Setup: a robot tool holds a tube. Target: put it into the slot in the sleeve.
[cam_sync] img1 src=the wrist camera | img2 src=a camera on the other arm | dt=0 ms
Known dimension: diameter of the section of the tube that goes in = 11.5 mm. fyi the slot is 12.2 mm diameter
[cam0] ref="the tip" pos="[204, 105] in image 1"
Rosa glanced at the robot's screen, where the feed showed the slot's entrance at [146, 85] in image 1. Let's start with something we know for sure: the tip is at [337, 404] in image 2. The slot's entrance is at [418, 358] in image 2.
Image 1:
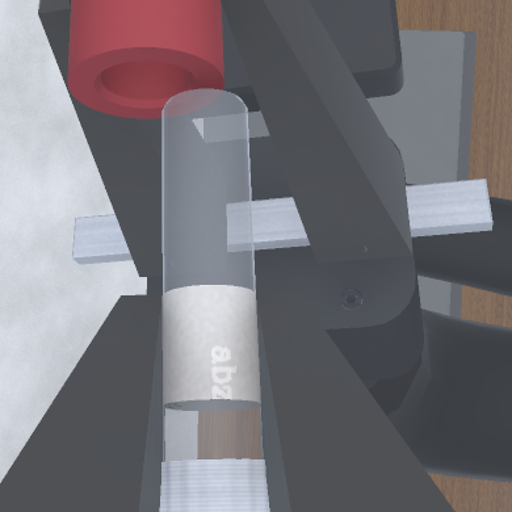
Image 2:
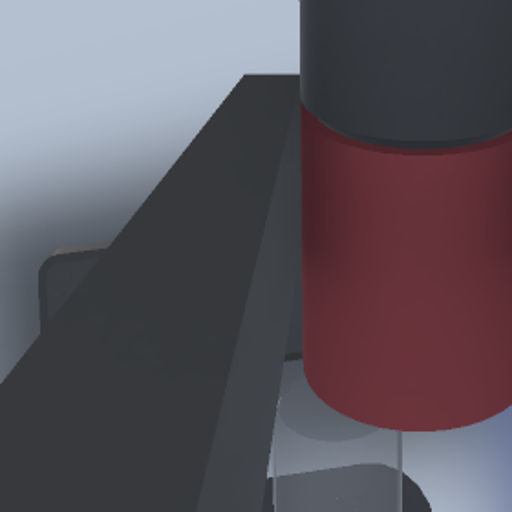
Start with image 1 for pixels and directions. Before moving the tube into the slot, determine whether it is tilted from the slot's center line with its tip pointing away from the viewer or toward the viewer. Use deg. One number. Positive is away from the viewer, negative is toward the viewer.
-1
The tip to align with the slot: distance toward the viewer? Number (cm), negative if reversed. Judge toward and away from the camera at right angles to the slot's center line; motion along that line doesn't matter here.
0.14
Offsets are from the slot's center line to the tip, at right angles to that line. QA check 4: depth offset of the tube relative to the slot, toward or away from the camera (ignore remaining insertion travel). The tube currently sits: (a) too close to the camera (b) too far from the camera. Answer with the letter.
b
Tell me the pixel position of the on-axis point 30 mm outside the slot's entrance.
[145, 308]
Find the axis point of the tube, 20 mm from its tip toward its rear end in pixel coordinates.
[208, 250]
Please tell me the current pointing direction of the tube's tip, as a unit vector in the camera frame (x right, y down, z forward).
[-0.02, -0.92, 0.40]
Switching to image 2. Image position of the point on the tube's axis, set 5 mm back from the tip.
[337, 455]
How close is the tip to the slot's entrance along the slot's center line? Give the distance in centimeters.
0.24 cm
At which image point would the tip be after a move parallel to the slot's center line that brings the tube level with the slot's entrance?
[337, 380]
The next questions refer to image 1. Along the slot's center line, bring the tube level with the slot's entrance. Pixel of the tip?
[204, 89]
